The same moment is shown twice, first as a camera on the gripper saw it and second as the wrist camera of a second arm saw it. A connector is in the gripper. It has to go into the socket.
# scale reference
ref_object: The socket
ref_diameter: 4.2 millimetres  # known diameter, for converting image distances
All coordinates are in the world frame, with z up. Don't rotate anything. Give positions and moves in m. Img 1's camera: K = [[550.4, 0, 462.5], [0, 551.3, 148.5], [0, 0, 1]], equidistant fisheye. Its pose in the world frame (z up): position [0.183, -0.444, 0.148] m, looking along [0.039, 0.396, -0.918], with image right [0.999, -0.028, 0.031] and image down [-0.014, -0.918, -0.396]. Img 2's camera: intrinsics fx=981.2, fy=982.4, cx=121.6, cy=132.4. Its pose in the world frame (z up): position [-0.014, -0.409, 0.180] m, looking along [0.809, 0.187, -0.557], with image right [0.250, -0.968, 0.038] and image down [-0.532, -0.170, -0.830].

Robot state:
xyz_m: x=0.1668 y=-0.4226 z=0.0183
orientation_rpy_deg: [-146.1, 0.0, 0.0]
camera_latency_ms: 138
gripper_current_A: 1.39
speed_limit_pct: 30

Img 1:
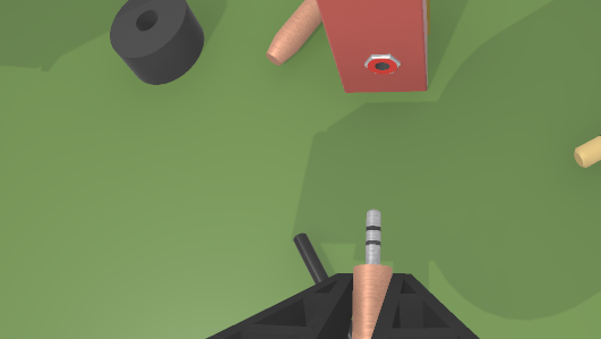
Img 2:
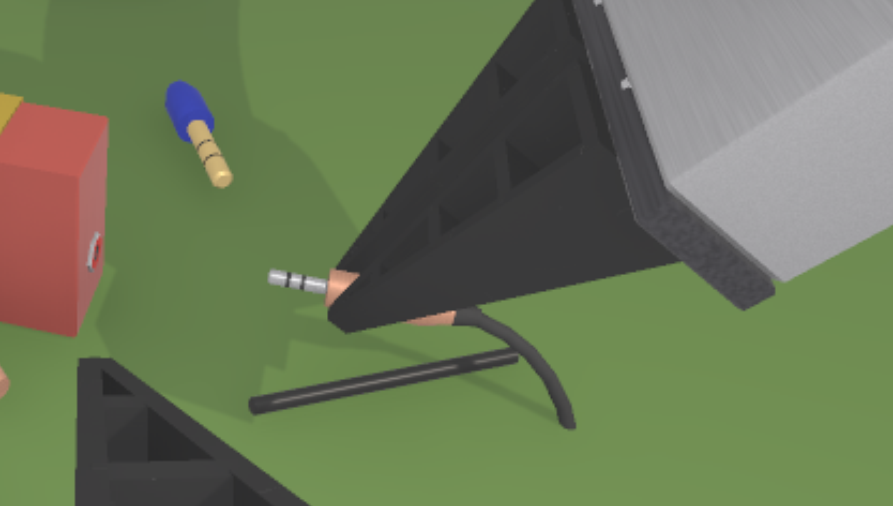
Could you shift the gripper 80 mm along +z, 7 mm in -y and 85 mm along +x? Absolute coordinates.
x=0.2518 y=-0.4296 z=0.0983
